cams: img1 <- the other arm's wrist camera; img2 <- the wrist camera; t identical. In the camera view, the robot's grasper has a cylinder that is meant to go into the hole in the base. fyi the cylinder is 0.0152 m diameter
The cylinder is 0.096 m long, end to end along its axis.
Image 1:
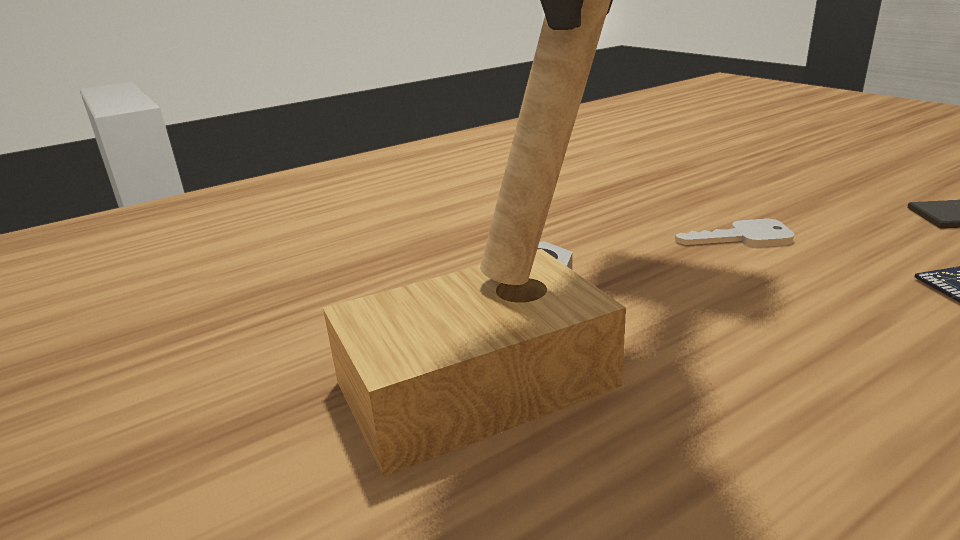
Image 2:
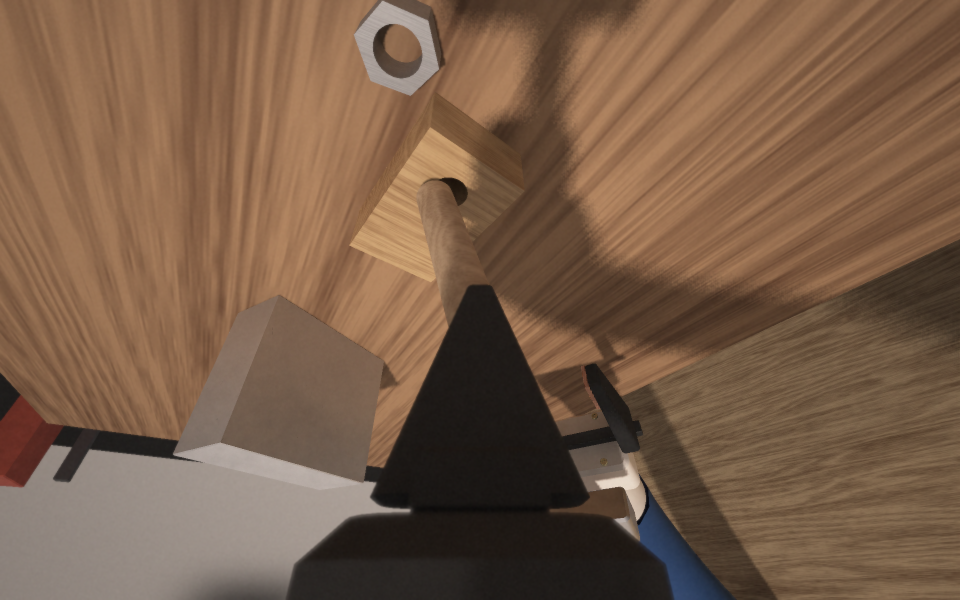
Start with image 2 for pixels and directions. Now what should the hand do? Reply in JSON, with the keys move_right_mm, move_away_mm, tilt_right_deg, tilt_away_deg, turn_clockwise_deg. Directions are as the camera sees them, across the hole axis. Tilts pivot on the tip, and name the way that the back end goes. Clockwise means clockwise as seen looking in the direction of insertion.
{"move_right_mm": 6.0, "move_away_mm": 0.0, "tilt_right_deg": -12, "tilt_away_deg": 12, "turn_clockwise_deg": 0}
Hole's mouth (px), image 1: (521, 289)
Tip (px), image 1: (504, 272)
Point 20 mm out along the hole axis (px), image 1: (519, 228)
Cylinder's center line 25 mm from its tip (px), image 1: (525, 196)
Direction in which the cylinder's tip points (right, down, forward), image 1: [-0.23, 0.88, 0.41]
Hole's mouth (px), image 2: (449, 192)
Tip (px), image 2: (434, 197)
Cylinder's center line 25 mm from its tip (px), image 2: (445, 230)
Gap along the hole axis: 0.004 m
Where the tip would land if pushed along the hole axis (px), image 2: (435, 191)
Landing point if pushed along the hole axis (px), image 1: (504, 285)
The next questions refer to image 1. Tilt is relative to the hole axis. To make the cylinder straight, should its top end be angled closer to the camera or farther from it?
It should be angled closer to the camera.
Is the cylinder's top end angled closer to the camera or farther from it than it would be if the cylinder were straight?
It's angled farther from the camera.
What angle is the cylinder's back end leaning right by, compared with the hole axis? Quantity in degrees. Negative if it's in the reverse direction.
16.5
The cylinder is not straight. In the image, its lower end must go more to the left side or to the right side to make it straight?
right
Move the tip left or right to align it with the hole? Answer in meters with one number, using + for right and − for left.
0.005
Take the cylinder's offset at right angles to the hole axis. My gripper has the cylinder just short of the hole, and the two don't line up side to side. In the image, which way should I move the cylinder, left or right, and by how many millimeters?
Right, 5 mm
